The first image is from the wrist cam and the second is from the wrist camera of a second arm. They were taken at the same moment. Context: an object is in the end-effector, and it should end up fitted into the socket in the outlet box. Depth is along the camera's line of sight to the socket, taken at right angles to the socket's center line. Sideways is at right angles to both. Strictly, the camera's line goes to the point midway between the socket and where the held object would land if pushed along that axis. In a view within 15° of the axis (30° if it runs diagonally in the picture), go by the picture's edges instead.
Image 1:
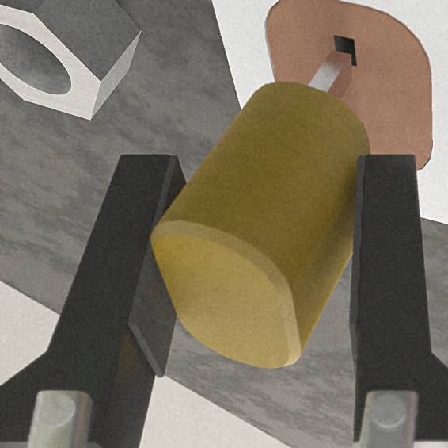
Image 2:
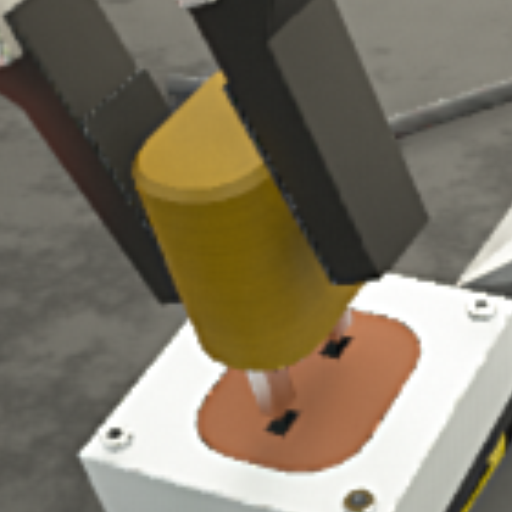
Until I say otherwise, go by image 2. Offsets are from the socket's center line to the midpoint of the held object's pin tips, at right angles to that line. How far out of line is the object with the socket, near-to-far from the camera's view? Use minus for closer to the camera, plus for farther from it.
+1 mm
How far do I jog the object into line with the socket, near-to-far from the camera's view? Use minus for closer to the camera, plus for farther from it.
-1 mm
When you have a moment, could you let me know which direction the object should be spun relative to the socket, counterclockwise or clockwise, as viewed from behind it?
Counterclockwise
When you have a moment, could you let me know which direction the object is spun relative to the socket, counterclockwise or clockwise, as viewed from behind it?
Clockwise
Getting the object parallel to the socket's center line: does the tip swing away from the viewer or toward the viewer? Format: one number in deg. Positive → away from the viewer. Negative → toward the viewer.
-0.2
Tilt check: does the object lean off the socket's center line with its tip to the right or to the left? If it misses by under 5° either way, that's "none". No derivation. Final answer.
none
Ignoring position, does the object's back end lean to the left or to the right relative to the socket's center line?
Left
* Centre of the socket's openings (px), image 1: [350, 93]
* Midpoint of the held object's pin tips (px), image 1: [345, 106]
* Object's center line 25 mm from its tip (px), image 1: [295, 189]
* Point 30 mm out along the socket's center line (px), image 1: [287, 194]
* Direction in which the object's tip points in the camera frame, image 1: [0.33, -0.72, 0.61]
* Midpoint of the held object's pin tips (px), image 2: [309, 368]
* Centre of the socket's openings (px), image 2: [309, 383]
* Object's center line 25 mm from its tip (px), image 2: [277, 263]
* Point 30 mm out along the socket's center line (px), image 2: [276, 255]
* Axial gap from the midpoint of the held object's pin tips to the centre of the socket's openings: 3 mm
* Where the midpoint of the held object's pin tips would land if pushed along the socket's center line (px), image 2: [312, 379]
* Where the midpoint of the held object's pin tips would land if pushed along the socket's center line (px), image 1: [351, 97]
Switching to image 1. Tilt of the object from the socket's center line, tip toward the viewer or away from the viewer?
Away
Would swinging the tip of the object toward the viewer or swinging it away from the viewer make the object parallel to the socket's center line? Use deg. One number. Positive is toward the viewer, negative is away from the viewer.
+1.9
